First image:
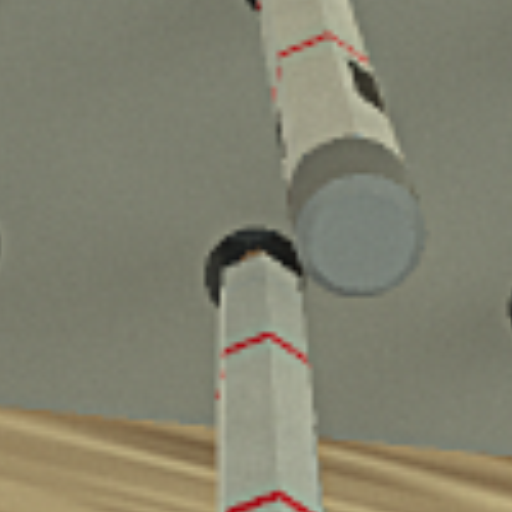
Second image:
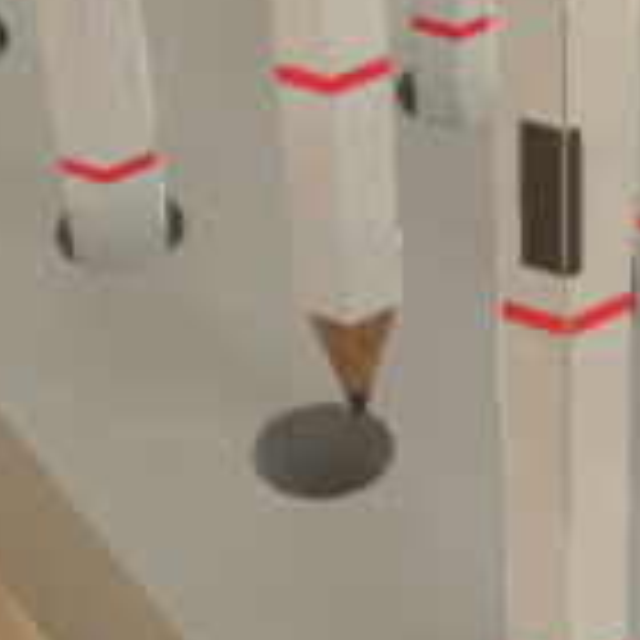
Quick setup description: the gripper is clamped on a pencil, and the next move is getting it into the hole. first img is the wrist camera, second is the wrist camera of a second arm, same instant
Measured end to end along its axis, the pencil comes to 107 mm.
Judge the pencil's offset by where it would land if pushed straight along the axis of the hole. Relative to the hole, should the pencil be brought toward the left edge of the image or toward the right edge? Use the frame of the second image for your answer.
It should be brought toward the left edge.
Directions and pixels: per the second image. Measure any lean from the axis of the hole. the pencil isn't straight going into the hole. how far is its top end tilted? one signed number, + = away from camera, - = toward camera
+1.5°
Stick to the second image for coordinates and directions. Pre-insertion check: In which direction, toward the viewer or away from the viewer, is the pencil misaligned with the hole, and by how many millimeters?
Away from the viewer, 2 mm
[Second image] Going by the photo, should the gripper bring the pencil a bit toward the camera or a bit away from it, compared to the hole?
A bit toward the camera, 2 mm.
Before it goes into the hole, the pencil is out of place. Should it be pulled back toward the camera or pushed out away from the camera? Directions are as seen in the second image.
Pulled back
